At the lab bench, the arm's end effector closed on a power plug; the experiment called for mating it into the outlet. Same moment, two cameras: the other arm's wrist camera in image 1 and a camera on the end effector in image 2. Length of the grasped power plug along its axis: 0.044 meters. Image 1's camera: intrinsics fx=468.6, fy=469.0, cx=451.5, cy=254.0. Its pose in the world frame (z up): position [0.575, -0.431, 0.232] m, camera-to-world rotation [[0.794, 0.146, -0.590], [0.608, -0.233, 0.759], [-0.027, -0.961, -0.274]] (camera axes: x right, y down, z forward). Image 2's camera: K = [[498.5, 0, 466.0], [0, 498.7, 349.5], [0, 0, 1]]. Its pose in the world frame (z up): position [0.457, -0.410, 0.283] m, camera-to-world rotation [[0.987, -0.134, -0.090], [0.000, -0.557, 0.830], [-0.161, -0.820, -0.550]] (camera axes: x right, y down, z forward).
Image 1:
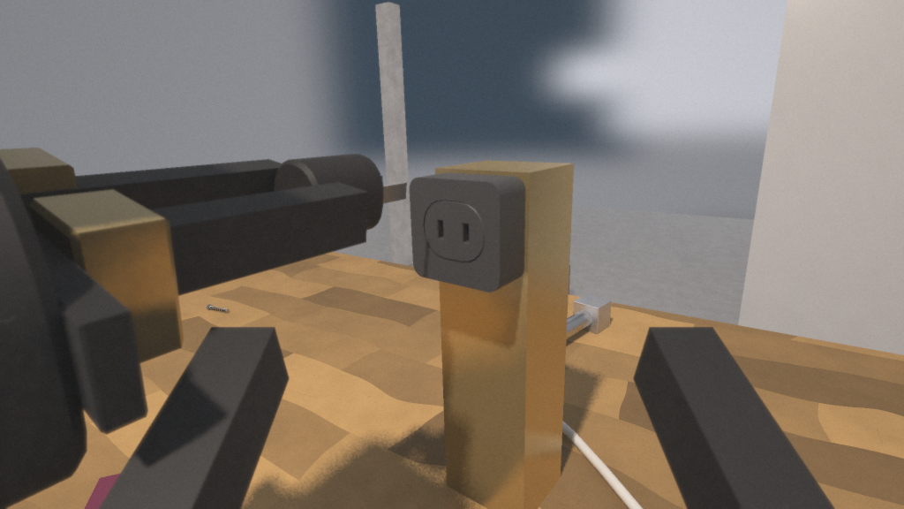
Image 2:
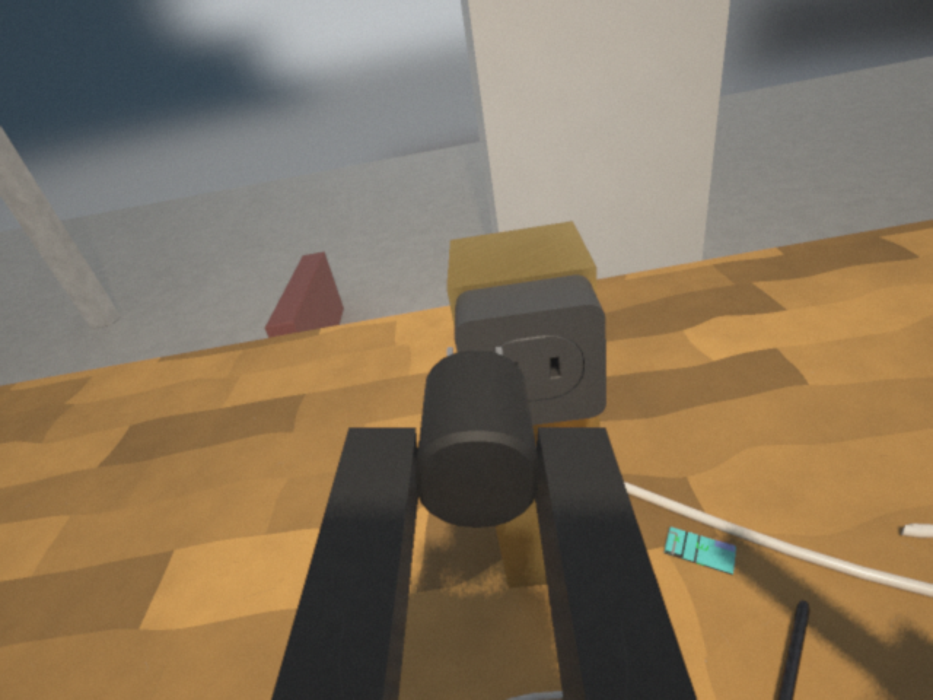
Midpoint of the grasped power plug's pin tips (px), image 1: [393, 186]
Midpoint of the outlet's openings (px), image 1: [452, 231]
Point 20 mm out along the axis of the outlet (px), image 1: [419, 242]
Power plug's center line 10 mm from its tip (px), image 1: [374, 189]
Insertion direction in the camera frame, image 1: [0.61, -0.23, 0.76]
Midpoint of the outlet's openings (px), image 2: [534, 370]
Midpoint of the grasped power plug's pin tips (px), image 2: [474, 356]
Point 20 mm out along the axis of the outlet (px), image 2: [542, 413]
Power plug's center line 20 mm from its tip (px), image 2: [475, 405]
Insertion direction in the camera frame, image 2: [0.00, -0.56, 0.83]
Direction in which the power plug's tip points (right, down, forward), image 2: [0.00, -0.56, 0.83]
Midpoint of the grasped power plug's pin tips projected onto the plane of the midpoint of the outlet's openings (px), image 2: [473, 325]
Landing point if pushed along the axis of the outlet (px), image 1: [420, 181]
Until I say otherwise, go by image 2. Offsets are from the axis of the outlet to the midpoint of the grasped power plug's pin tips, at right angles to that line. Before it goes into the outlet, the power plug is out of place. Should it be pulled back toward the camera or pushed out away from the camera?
Pushed out
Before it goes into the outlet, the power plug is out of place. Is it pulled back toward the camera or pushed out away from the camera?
Pulled back
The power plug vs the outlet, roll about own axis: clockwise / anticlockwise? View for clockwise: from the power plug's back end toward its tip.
Clockwise
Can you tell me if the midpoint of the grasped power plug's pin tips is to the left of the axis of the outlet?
Yes
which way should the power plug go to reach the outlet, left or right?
right
